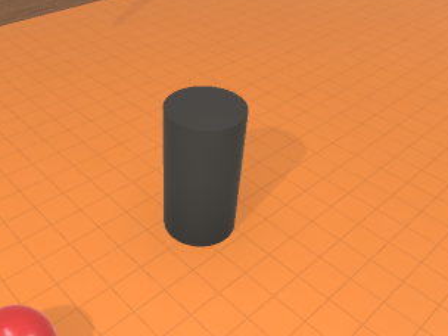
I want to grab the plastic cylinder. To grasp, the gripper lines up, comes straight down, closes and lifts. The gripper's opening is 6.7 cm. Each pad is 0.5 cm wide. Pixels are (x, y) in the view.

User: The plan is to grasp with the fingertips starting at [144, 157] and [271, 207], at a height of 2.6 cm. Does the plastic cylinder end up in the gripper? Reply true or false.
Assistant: true
